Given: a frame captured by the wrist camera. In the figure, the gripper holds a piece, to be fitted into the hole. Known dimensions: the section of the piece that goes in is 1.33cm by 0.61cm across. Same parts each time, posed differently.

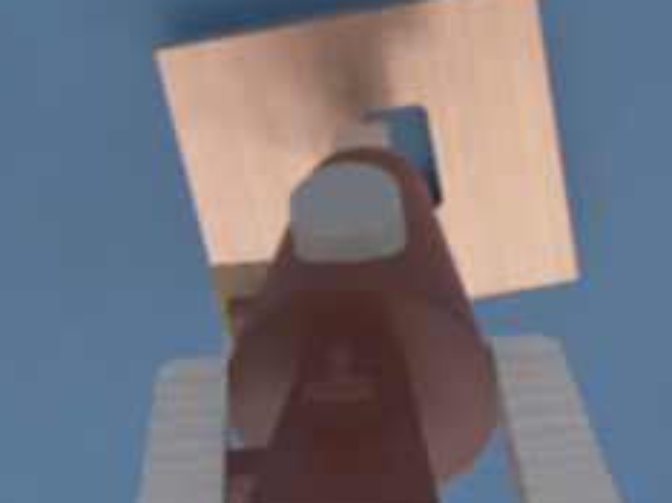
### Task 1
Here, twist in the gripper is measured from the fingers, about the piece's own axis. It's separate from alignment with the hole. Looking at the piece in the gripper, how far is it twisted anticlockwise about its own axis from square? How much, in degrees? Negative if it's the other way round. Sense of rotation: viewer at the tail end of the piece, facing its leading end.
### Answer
4.6
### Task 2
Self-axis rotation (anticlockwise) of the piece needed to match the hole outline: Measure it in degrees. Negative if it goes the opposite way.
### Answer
3.2
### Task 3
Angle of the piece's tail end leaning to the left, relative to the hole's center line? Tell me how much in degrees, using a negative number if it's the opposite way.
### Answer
5.4
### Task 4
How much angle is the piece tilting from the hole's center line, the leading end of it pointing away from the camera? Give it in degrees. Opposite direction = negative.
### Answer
-3.1
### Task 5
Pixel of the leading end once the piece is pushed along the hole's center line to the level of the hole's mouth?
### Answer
x=362, y=139
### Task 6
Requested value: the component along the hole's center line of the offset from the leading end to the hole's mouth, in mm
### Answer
6.5 mm

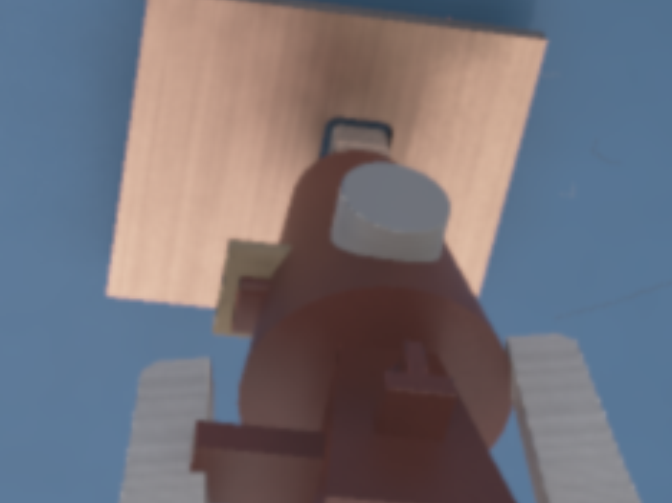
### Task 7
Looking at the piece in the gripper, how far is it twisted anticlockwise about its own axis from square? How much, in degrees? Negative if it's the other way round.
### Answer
-12.8
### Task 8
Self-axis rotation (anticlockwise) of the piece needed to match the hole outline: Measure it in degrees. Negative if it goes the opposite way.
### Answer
0.0
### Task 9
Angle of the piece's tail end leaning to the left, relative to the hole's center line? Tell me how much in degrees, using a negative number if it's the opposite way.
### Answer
0.0
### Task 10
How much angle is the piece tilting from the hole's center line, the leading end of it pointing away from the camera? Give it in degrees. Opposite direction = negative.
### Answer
-0.1
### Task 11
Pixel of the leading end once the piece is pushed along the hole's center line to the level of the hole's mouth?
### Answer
x=349, y=172
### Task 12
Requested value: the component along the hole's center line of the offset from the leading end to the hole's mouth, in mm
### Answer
0.2 mm

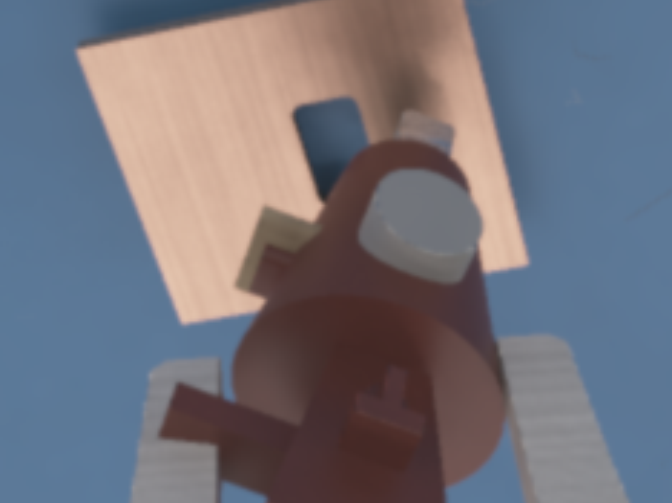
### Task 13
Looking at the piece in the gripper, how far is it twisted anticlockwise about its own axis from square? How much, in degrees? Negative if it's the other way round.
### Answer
-19.0
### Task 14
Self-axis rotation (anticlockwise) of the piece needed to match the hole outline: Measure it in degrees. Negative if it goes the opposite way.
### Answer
31.1
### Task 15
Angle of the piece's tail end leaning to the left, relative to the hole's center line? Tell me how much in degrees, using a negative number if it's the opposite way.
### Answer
9.0
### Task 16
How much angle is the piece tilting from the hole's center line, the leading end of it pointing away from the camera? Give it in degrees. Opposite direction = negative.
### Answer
-2.9
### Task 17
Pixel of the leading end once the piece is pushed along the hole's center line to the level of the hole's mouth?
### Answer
x=412, y=137
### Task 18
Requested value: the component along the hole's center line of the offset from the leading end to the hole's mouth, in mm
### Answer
3.9 mm

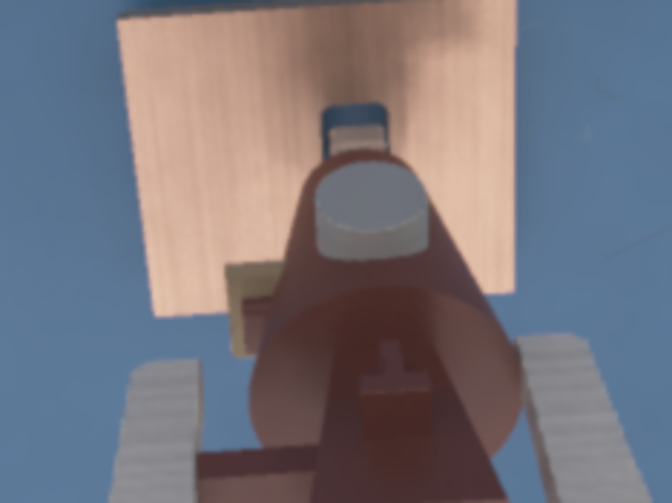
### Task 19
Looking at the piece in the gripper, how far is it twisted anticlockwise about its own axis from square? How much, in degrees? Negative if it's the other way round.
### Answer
0.0
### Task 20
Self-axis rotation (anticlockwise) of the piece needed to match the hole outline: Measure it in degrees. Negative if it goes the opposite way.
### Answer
0.0
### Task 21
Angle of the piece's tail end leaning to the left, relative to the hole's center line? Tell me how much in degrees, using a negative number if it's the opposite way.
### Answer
0.0
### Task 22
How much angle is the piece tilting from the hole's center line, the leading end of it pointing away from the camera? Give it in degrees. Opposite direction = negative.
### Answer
0.0
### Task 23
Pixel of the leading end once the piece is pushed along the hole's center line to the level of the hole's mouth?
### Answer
x=356, y=158
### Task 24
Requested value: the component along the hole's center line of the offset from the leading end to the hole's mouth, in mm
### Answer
2.6 mm

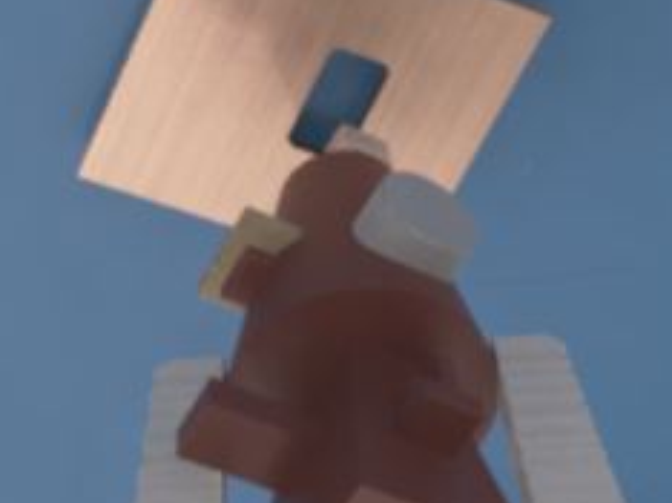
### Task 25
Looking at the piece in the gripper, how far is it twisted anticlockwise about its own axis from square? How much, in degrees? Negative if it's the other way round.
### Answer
-31.4
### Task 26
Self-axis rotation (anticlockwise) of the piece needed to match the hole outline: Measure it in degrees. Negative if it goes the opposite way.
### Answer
4.9
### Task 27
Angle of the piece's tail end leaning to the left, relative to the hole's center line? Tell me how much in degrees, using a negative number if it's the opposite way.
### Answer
0.0
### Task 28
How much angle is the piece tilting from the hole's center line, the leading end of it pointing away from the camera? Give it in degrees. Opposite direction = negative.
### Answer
0.0
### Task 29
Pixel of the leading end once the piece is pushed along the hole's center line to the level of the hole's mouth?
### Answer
x=333, y=124
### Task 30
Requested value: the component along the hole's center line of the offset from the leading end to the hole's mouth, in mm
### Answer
10.1 mm

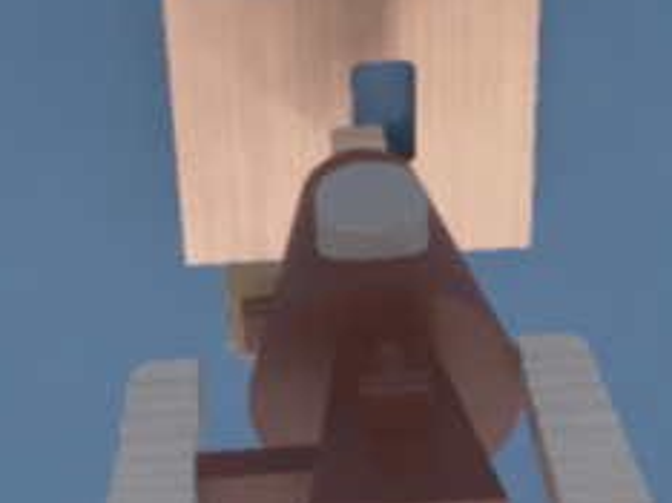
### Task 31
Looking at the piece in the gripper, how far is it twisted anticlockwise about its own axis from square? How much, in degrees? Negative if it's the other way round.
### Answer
0.0
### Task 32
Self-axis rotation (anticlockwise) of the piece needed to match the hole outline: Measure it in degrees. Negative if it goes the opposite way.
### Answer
-1.1
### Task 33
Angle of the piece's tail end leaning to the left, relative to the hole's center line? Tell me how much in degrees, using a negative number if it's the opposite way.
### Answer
0.0
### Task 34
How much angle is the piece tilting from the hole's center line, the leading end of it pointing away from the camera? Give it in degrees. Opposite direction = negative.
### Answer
0.0
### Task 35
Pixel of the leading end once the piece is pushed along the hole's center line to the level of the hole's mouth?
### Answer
x=351, y=117
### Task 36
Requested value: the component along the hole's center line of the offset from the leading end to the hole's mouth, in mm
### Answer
11.2 mm

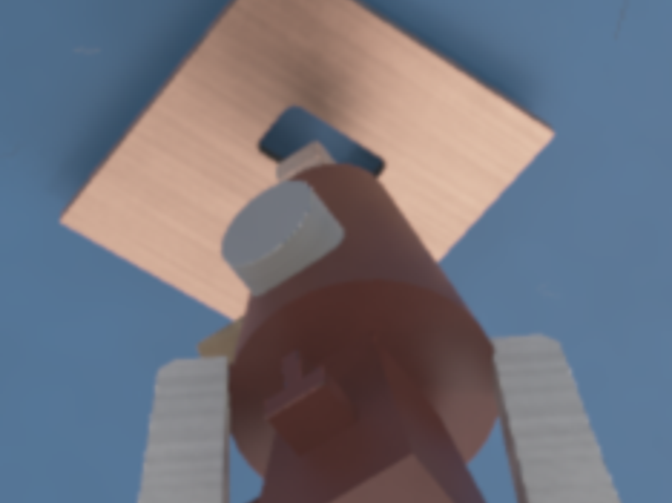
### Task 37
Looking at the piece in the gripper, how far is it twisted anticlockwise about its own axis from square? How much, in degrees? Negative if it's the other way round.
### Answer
30.5
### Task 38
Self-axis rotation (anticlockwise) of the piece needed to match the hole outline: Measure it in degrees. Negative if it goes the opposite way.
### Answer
19.4
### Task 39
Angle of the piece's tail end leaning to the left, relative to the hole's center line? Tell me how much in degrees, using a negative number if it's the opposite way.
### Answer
-1.9
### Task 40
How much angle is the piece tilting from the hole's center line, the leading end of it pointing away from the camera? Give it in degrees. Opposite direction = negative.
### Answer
2.4
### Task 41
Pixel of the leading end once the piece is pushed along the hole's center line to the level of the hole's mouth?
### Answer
x=322, y=158
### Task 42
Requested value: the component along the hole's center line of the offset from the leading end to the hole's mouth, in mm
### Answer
6.8 mm

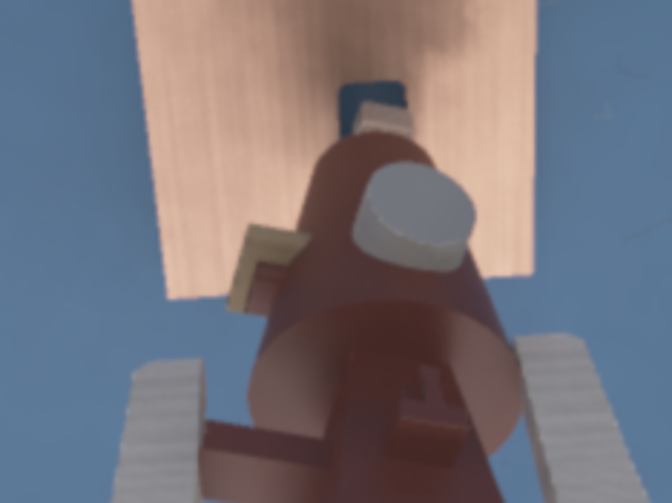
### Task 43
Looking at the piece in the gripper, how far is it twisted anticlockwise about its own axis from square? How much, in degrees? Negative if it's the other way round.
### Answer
-16.0
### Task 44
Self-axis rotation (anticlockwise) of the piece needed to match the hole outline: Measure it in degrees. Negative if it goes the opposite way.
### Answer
16.2
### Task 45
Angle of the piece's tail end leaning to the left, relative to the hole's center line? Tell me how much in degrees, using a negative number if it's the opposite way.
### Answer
3.7
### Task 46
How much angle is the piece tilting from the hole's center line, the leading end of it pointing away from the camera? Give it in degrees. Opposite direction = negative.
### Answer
-5.8
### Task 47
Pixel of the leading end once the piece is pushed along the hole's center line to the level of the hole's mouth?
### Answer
x=371, y=139
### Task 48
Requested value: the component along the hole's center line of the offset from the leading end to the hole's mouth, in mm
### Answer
1.7 mm
